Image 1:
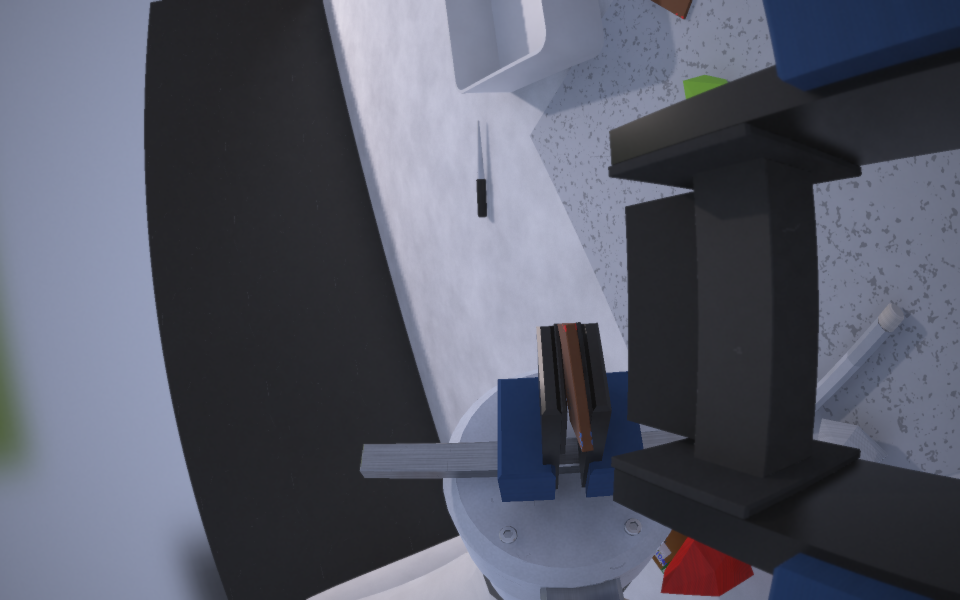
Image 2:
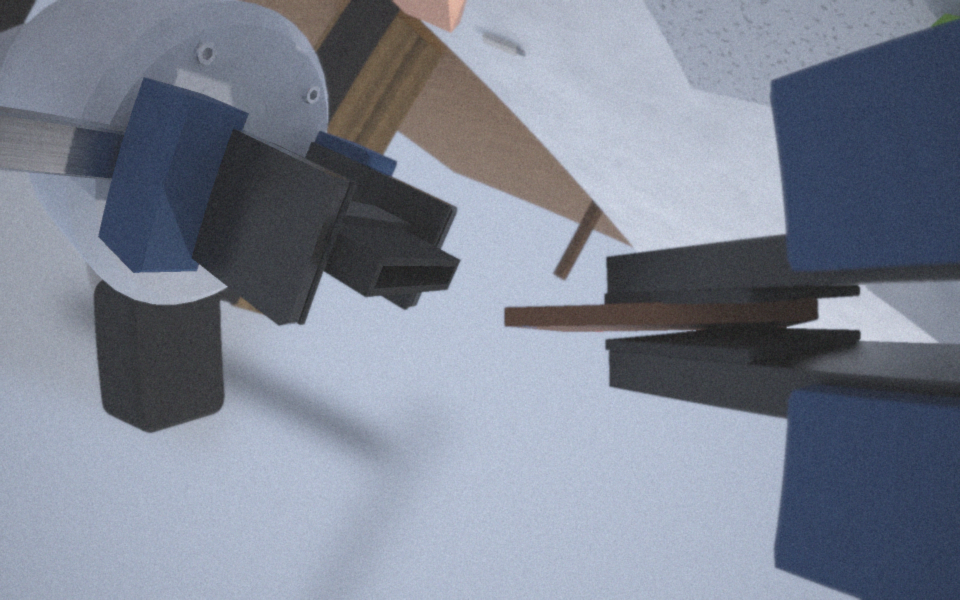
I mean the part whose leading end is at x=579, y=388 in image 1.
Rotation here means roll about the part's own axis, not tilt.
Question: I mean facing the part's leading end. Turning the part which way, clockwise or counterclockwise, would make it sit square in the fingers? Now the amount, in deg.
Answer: clockwise, 5°

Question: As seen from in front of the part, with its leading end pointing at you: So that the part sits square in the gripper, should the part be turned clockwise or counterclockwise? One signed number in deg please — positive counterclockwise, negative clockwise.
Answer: -5
